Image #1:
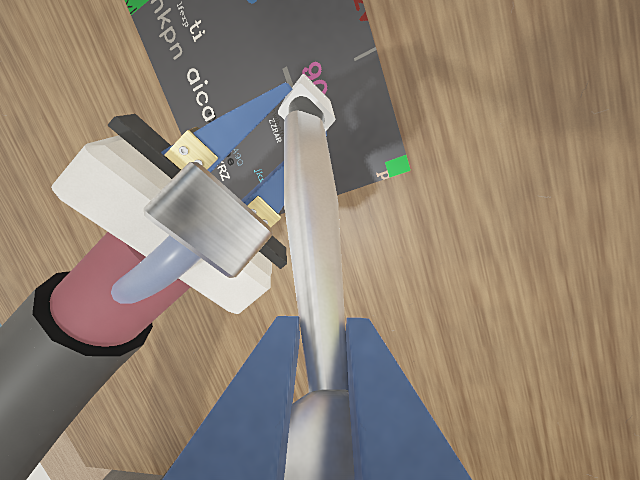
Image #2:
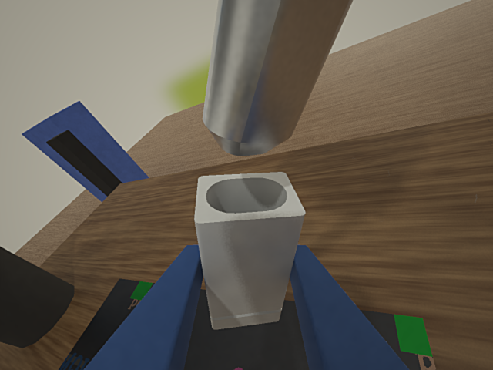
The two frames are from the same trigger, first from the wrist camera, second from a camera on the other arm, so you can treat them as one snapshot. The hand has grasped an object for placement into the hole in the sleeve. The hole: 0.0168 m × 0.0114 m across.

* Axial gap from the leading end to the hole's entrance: 0.0112 m
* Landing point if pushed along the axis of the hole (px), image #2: [243, 195]
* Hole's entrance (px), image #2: [246, 193]
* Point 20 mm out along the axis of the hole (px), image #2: [249, 89]
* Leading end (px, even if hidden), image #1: [303, 121]
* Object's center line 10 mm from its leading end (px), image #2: [261, 86]
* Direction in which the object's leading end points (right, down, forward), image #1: [-0.08, -0.76, 0.65]

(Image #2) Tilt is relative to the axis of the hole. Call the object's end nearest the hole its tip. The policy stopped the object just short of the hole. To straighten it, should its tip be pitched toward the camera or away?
Its tip should be pitched toward the camera.
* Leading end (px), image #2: [244, 144]
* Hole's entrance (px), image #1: [306, 115]
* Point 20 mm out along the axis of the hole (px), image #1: [305, 127]
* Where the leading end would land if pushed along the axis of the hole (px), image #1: [304, 115]
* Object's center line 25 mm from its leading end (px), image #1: [307, 157]

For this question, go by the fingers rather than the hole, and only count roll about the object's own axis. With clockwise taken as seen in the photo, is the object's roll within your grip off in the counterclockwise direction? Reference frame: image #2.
No

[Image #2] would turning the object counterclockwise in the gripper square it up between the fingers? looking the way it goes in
yes

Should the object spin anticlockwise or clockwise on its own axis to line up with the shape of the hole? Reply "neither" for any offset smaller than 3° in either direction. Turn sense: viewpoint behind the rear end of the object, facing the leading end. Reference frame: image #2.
Clockwise

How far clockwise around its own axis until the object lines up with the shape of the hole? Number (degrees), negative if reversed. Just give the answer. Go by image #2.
22

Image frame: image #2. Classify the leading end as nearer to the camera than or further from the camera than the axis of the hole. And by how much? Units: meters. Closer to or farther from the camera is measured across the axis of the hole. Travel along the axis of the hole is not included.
Nearer, 0.0005 m

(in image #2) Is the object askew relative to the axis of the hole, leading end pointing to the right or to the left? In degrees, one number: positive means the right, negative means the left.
-14
